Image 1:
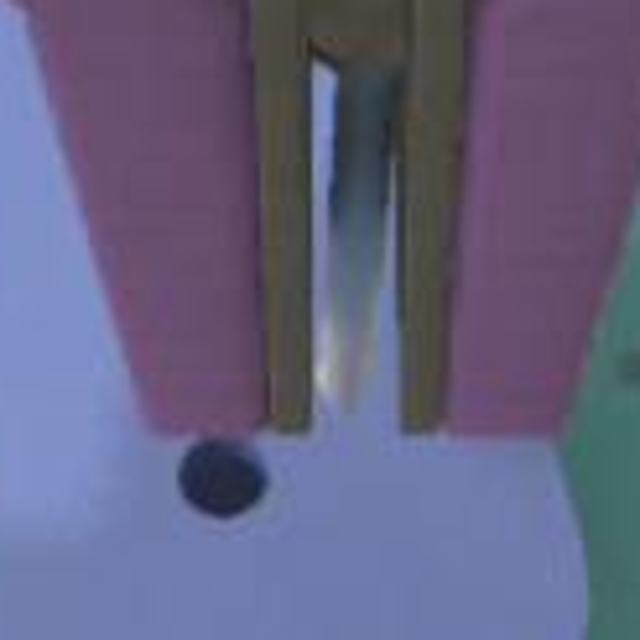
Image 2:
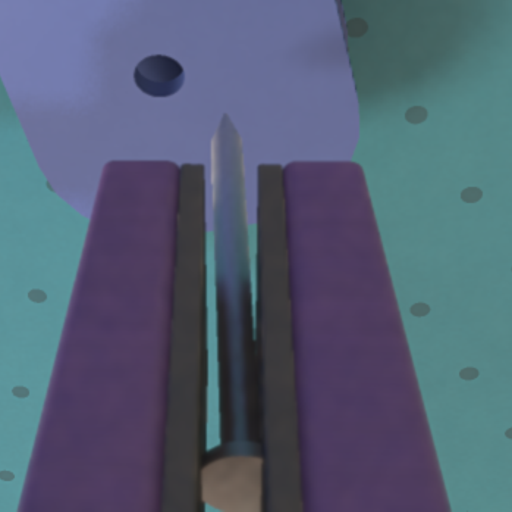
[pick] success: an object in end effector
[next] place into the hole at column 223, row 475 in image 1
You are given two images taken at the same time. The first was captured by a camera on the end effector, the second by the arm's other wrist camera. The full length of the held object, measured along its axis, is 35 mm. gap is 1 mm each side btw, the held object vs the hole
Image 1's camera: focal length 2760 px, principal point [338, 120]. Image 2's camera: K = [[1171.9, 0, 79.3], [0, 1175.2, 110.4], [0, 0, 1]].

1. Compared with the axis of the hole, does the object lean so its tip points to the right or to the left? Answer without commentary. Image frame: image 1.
Left
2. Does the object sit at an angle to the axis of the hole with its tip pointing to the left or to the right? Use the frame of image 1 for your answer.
Left
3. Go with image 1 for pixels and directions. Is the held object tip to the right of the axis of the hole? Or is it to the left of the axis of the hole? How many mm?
5.6 mm right
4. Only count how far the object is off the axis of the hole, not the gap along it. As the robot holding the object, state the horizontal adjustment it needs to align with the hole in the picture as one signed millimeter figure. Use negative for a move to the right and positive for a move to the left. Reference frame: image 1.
+5.6 mm
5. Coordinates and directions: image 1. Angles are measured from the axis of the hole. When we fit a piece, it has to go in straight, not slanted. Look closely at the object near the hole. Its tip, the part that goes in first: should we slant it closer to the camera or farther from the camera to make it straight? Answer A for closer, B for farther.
A
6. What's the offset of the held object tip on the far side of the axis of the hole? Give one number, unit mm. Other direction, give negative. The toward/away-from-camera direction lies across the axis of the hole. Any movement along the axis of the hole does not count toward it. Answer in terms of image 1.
0.1
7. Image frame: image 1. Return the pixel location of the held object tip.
[342, 413]
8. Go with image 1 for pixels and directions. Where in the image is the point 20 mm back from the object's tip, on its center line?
[358, 202]
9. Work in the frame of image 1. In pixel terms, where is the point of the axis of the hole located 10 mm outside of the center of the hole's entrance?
[215, 381]
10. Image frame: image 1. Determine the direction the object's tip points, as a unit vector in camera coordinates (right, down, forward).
[-0.03, 0.50, 0.87]
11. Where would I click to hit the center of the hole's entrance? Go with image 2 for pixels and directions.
[159, 76]
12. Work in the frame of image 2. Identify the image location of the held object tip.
[225, 114]
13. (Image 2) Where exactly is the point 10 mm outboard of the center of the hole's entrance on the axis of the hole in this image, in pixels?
[152, 147]
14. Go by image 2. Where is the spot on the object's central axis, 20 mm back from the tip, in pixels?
[233, 297]
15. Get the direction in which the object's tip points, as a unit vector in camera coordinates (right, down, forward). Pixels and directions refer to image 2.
[0.07, -0.60, 0.80]
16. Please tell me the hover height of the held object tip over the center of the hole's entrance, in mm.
6.1
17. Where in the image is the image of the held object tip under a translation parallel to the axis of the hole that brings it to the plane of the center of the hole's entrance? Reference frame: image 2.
[225, 72]
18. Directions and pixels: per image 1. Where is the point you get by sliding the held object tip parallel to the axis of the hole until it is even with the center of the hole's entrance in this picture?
[342, 468]
